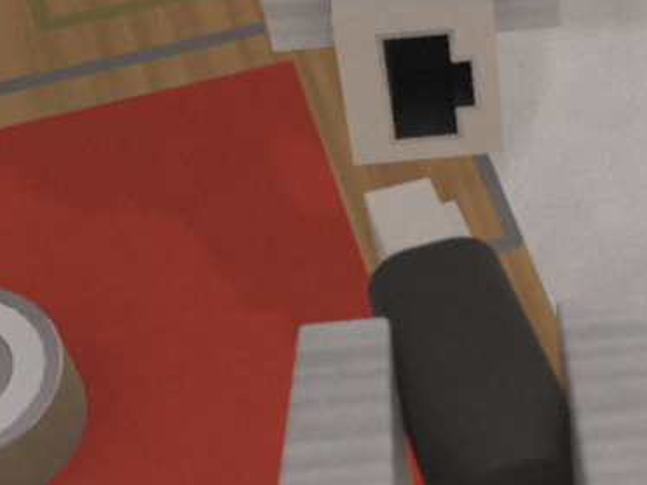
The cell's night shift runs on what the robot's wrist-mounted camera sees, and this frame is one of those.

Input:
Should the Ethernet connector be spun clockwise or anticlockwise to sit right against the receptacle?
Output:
clockwise
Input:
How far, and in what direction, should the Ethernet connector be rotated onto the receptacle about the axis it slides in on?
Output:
3 degrees clockwise
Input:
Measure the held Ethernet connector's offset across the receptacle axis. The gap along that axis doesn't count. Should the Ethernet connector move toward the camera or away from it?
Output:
toward
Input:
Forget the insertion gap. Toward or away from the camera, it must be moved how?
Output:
Toward the camera
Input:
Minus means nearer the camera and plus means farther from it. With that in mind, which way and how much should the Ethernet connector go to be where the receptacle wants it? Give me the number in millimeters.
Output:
-4.6 mm
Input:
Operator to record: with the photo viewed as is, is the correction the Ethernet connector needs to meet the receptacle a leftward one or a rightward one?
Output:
Rightward
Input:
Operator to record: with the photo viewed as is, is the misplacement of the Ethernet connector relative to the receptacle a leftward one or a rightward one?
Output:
Leftward
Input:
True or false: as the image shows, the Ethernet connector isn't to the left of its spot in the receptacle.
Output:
False
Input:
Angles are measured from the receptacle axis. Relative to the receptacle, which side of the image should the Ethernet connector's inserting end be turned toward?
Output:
Right
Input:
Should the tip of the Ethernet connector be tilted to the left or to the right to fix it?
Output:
The tip should be tilted to the right.
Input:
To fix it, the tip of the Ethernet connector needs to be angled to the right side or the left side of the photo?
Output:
It needs to be angled to the right side.
